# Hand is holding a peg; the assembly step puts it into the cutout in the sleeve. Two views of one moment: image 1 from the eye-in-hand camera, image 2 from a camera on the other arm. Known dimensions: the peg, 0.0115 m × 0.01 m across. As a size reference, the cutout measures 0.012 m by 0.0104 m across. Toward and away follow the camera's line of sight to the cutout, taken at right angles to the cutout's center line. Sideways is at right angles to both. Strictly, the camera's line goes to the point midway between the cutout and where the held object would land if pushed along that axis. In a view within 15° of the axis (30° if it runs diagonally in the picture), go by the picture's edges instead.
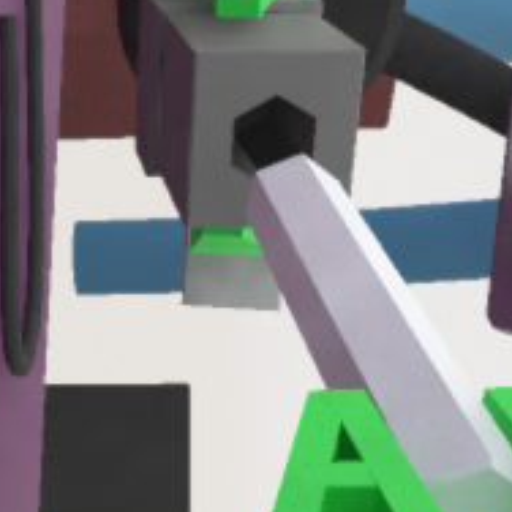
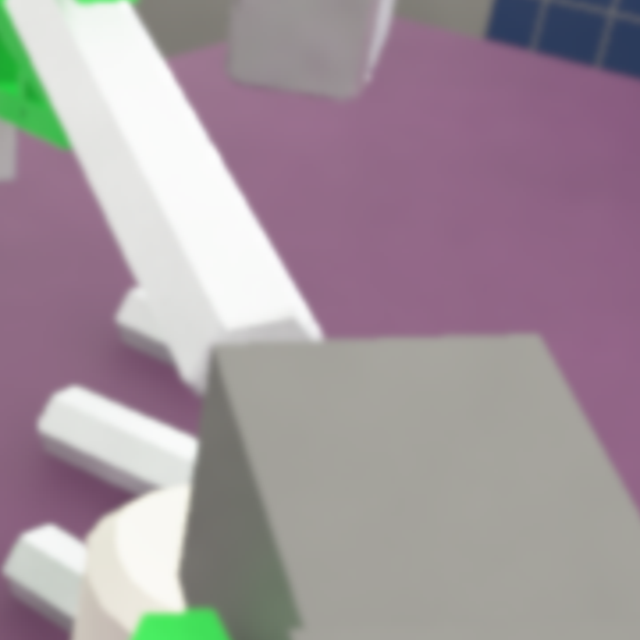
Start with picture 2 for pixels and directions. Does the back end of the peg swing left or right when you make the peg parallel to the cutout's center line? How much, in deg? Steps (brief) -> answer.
Tip at (259, 370)
50 mm back along its center line: (103, 74)
If it were straight, that would be at (157, 80)
The difference has a component of 48.7 px left
At about 10.74 px/mm, that's 48.7 / 10.74 = 4.5 mm
Its back end leans asin(4.5 / 50) = 5° that way, so its tip points right
Answer: 5° right
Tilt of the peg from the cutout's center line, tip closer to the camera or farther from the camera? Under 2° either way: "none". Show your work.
Tip at (259, 370)
50 mm back along its center line: (103, 74)
If it were straight, that would be at (157, 80)
The difference has a component of 29.5 px closer to the camera
At about 9.39 px/mm, that's 29.5 / 9.39 = 3.1 mm
Its back end leans asin(3.1 / 50) = 4° that way, so its tip points farther from the camera
Answer: Farther
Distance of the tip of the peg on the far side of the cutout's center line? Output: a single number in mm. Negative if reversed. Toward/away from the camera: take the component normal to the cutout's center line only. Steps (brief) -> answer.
Picture 2: tip at (259, 370), cutout at (346, 458)
Picture 1: tip at (290, 197), cutout at (273, 141)
Let g be the gap along the axis, d the offset away from picture 2's camera, and s the offset to the right in picture 2
s ≈ -3.6 mm
In picture 2 it looks 8.8 mm out along the axis: 0.64 g - 0.77 d - 0.02 s = 8.8
In picture 1 it looks 6.5 mm out along the axis: 0.3 g - 0.87 d - 0.39 s = 6.5
Solving: g = 11.3 mm, d = -2.0 mm
Answer: -2.0
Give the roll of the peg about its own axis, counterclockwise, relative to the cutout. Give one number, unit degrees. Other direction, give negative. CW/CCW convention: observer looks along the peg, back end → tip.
-7
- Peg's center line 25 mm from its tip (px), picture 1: (339, 285)
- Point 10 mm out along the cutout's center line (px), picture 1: (289, 161)
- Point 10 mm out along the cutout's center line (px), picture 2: (316, 380)
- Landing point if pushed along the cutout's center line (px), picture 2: (290, 456)
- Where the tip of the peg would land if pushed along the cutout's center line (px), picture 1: (272, 173)
